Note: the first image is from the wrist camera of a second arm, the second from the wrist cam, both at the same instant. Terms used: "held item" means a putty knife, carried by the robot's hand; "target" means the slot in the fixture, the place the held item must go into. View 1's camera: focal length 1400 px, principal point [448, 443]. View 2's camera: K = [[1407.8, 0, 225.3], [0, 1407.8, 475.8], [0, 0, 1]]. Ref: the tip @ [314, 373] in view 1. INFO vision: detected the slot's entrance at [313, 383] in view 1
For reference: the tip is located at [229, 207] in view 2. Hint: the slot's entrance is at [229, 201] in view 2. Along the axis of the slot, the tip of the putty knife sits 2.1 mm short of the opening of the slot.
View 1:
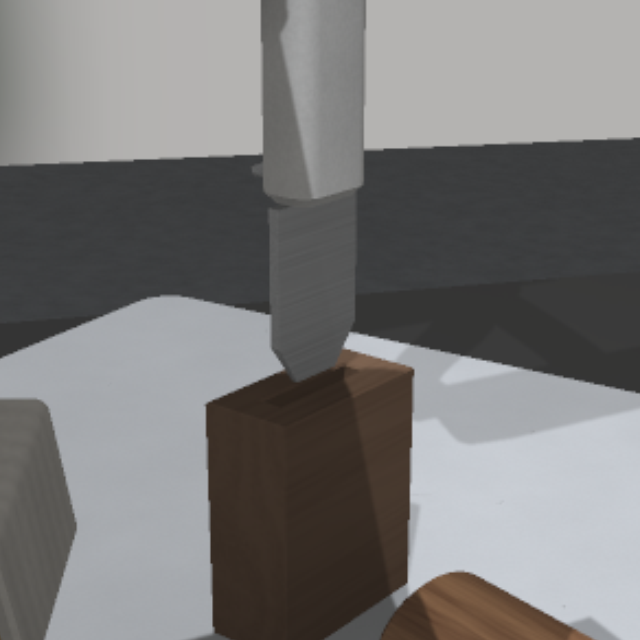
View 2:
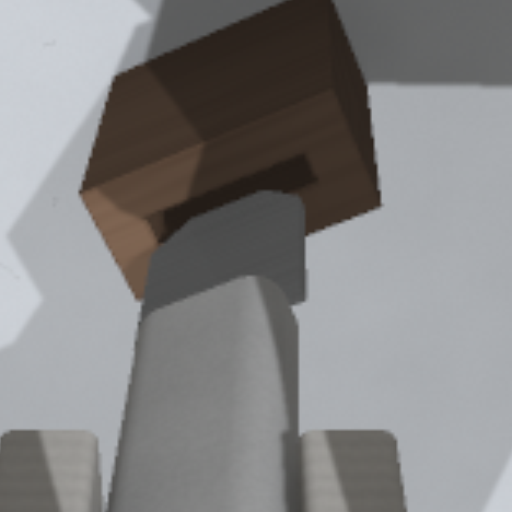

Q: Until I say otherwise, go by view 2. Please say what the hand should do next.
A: It's lined up and straight, so slide it straight in.
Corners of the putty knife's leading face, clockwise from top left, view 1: [292, 381], [330, 364], [334, 366], [297, 382]
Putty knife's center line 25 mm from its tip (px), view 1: [314, 244]
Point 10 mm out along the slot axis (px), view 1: [313, 333]
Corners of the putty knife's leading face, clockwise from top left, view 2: [191, 218], [264, 189], [267, 196], [194, 224]
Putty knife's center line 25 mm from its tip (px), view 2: [221, 291]
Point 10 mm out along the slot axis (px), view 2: [227, 232]
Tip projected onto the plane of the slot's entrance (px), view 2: [229, 201]
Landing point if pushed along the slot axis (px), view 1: [314, 383]

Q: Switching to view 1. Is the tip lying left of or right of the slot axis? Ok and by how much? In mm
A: 0.1 mm right
